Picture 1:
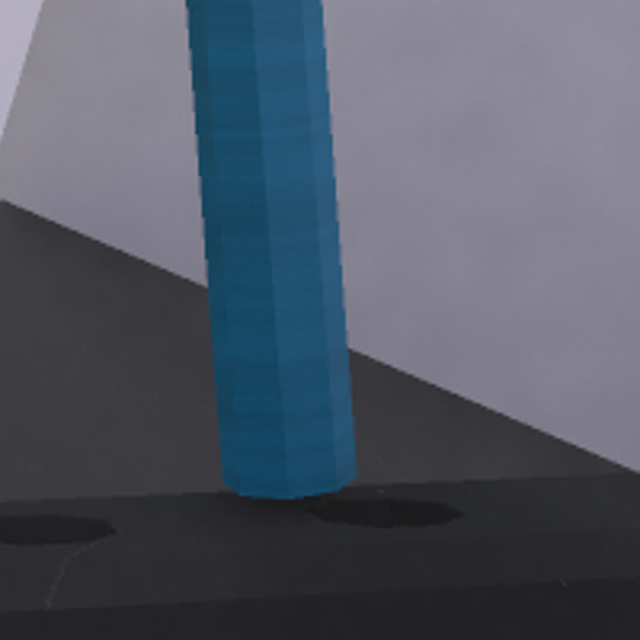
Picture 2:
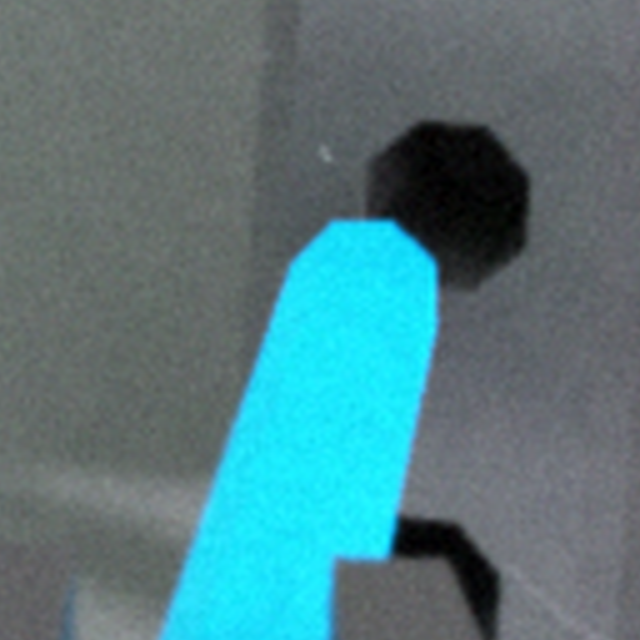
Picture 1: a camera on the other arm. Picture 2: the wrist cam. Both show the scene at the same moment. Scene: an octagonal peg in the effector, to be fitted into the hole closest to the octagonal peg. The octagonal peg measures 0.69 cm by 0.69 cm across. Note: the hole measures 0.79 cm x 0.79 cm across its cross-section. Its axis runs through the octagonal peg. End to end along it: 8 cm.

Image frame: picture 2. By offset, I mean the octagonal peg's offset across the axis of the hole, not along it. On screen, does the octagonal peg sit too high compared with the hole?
No

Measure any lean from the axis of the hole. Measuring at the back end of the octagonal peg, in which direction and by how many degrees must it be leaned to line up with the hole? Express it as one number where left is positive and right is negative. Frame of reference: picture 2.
+4°

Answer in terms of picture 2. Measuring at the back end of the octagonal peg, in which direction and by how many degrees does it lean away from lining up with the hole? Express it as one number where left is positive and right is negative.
-4°

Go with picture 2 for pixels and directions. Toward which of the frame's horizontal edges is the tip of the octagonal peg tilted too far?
Toward the top edge

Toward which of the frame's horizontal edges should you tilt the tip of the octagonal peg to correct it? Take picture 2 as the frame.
Toward the bottom edge

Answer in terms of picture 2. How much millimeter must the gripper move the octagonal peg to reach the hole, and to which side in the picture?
3.8 mm to the right

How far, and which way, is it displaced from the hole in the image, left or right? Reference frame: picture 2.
3.8 mm left
